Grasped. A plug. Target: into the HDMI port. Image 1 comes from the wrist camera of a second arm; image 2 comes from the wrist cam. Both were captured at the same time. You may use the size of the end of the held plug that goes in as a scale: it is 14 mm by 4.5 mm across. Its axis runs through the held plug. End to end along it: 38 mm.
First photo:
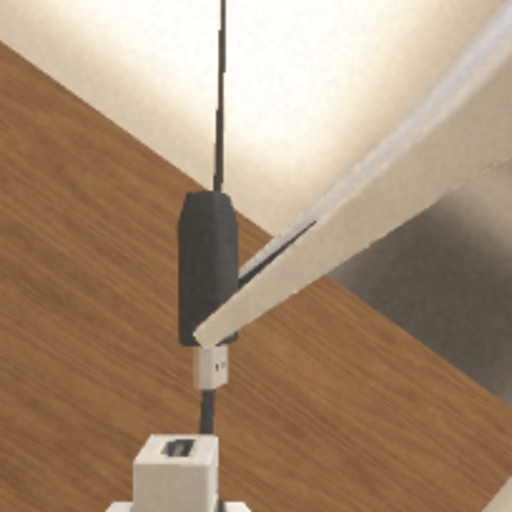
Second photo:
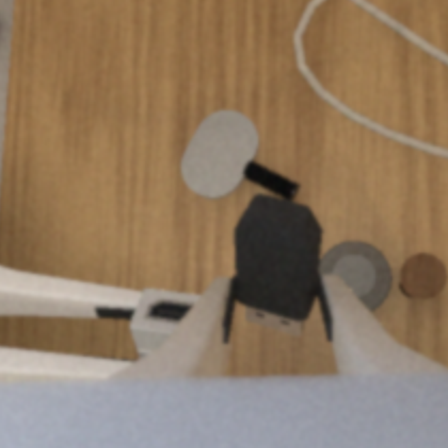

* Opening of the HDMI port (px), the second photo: (178, 312)
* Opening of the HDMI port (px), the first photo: (177, 447)
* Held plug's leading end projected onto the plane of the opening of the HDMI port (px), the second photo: (276, 339)
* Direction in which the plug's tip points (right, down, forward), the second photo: [0.01, 0.64, 0.77]

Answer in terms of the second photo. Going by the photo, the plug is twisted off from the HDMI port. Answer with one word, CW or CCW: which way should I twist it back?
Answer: CCW

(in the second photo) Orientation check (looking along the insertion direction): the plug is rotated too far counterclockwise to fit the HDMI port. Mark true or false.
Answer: False
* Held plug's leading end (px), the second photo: (275, 322)
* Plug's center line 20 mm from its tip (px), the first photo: (209, 288)
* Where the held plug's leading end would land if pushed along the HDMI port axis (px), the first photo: (209, 420)
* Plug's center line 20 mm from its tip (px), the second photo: (277, 268)

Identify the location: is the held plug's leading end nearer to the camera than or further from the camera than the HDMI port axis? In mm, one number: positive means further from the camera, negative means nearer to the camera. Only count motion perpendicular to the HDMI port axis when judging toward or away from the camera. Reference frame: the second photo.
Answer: -12

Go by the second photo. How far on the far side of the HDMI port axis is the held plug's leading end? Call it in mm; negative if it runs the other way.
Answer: -12
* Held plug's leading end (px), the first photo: (209, 386)

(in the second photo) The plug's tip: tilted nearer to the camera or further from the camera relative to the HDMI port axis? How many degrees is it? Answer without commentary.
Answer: 0 deg
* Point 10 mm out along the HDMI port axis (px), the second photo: (173, 288)

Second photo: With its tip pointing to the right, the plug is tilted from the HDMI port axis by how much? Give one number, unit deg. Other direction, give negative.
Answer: -2

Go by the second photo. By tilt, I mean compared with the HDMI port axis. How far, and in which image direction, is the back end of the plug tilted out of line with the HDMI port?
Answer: 2° to the right

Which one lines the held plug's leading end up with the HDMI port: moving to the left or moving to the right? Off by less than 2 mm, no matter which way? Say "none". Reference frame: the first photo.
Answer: Left

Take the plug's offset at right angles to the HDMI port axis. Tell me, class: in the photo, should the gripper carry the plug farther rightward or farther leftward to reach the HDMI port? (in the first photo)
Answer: It should carry it farther leftward.
